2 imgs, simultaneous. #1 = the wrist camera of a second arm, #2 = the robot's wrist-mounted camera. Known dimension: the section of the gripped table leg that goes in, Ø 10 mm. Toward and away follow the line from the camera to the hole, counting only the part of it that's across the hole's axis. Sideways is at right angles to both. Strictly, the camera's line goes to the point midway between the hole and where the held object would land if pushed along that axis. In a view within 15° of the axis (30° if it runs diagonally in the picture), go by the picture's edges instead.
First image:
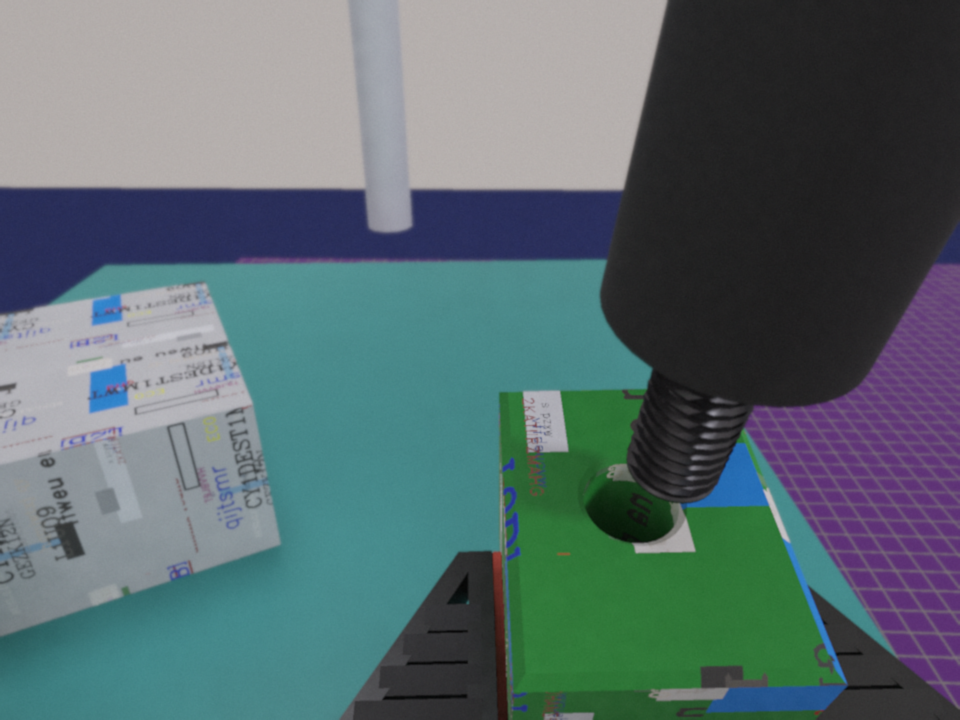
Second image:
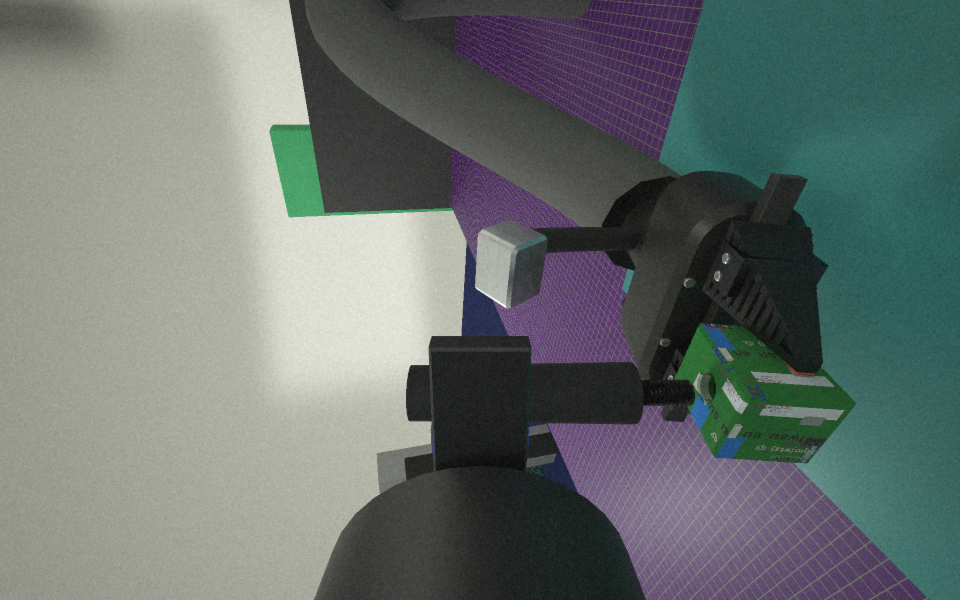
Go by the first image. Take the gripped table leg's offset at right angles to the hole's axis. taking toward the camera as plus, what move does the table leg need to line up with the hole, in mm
+1 mm

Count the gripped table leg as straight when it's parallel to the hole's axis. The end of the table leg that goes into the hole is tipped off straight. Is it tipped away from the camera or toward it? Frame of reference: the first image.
toward

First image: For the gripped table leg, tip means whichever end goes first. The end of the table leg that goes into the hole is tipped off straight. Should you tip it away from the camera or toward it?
away

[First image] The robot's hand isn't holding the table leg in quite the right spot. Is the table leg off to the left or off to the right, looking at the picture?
It's off to the right.

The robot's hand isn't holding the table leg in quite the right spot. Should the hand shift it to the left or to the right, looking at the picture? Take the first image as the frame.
It should shift it to the left.

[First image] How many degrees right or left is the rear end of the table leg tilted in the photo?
3° right.
